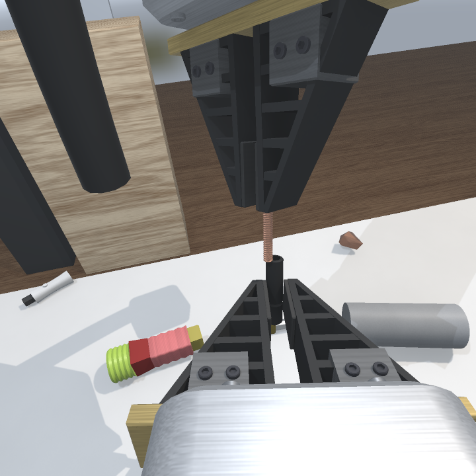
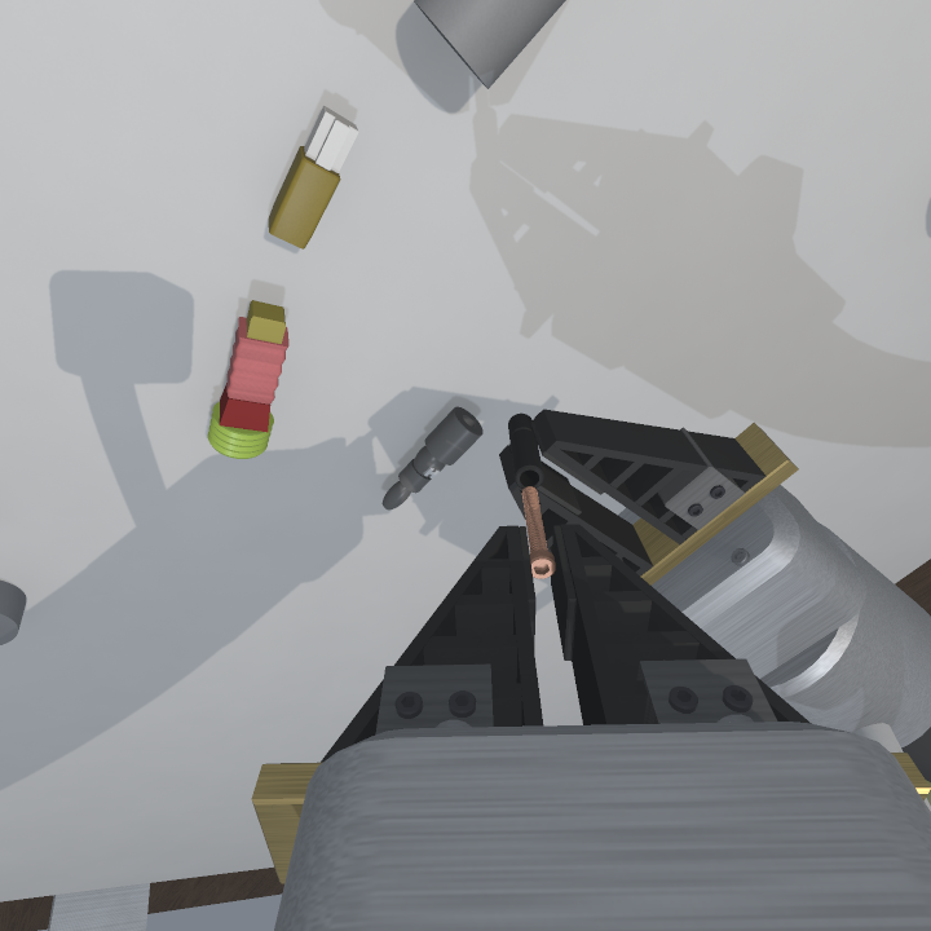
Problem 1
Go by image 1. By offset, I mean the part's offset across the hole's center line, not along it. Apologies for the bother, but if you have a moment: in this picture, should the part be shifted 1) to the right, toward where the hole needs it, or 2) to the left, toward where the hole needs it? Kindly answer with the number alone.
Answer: 1

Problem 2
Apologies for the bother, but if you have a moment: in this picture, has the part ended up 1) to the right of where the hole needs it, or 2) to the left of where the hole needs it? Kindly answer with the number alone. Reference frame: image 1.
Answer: 2

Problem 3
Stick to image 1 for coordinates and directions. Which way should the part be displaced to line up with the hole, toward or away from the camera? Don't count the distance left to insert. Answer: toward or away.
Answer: away

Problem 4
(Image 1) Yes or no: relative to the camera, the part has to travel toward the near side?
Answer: No

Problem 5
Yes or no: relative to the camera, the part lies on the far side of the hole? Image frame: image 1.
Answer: No
